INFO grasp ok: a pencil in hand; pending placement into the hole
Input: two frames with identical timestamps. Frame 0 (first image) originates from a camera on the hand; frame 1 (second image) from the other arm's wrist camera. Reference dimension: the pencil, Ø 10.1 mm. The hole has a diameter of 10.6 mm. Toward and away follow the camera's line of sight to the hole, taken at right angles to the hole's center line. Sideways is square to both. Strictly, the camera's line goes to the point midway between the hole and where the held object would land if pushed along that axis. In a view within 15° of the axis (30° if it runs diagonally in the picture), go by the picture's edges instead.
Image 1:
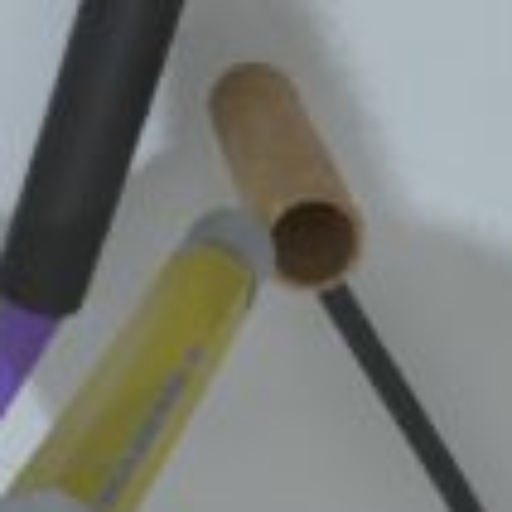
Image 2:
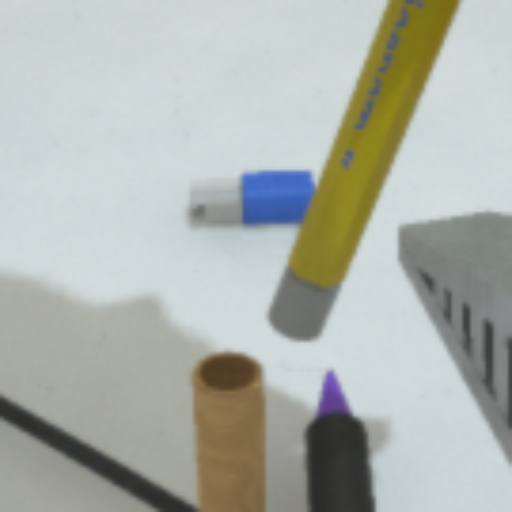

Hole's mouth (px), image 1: (312, 243)
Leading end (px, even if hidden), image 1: (232, 248)
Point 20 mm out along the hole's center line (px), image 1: (342, 314)
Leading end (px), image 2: (292, 328)
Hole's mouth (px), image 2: (228, 372)
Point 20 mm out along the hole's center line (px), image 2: (225, 279)
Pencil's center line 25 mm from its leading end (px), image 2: (342, 204)
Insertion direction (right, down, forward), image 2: [0.05, 0.80, 0.60]
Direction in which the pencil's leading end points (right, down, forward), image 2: [-0.28, 0.81, 0.52]
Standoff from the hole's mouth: 0.0095 m
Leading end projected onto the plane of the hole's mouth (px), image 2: (292, 371)
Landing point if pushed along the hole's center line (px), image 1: (222, 216)
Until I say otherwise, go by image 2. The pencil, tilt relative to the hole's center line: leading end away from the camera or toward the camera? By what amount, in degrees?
5° toward
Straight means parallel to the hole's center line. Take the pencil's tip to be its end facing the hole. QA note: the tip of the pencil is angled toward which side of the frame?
Left
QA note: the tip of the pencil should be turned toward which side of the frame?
Right
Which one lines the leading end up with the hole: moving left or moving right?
Left
